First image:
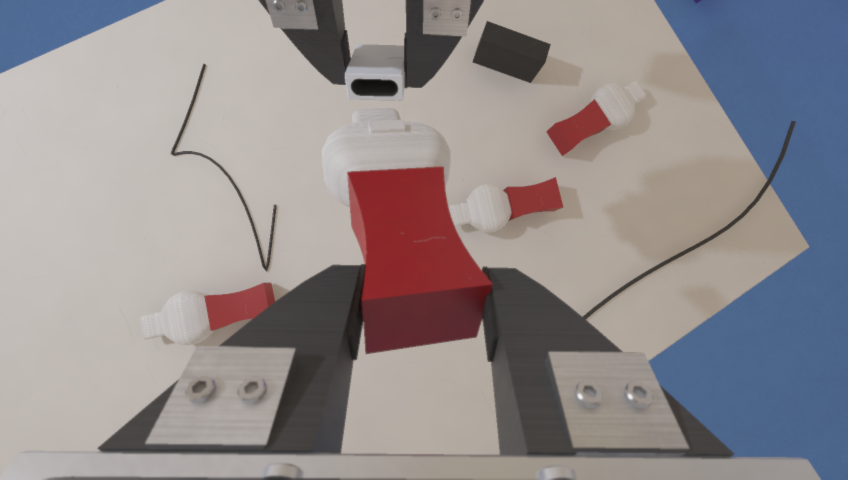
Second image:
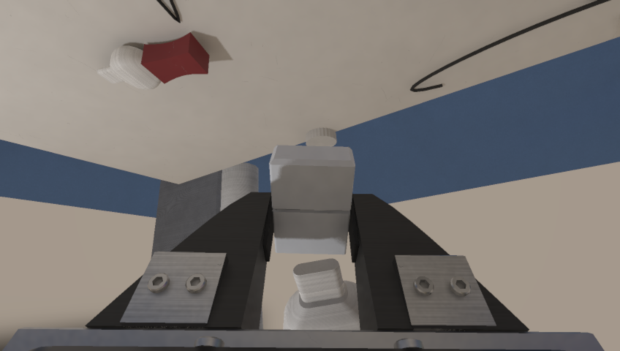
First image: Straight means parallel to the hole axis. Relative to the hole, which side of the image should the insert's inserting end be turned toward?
Right
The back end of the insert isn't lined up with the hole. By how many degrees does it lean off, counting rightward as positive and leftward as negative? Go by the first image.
+12.0°
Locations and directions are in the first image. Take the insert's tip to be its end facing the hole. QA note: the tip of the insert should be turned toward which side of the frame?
Right
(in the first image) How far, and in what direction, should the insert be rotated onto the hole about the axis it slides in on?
3.3 degrees counterclockwise
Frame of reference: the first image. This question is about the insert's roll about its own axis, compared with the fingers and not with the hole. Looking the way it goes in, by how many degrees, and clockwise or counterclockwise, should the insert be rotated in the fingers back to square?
It should be rotated 3.3° counterclockwise back to square.
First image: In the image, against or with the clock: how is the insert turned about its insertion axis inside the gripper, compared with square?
with the clock
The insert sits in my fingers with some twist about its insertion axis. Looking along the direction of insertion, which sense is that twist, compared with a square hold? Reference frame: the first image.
Clockwise
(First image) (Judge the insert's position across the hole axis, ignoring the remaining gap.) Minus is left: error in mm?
2.9 mm
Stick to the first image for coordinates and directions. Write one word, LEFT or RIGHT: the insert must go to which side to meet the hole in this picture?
LEFT
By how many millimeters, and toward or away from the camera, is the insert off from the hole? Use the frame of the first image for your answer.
3.3 mm away from the camera.
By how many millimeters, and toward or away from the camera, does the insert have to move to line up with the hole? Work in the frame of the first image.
3.3 mm toward the camera.
